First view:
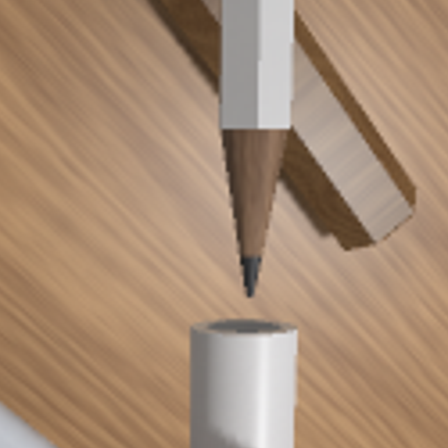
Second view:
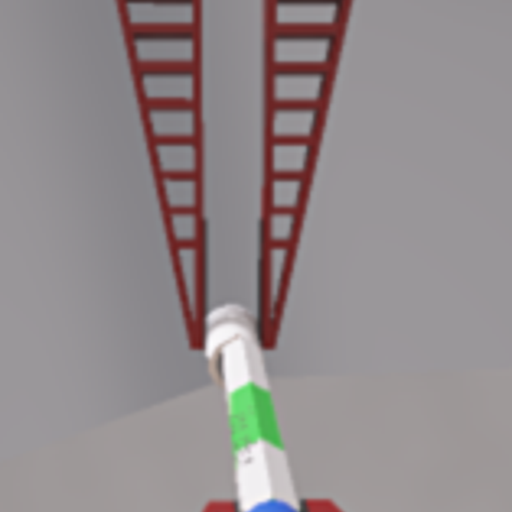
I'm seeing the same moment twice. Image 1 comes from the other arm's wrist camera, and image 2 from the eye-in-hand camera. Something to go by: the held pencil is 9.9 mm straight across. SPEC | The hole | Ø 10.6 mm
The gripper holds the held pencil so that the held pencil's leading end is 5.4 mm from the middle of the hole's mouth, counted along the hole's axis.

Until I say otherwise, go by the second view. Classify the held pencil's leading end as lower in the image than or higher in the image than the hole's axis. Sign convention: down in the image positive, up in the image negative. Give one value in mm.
-9.4
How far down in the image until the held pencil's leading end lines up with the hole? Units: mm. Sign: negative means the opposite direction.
+9.4
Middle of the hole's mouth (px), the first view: [244, 326]
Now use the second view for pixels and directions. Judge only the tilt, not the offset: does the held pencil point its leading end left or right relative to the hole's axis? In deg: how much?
0°
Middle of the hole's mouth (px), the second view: [236, 365]
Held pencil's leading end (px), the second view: [237, 336]
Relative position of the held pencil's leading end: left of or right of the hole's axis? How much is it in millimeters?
0.0 mm
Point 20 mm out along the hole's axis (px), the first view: [247, 178]
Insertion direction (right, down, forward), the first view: [0.00, 0.95, 0.30]
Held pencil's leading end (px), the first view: [250, 296]
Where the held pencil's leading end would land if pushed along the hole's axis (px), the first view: [249, 337]
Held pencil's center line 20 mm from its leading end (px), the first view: [253, 136]
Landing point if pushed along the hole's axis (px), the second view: [236, 331]
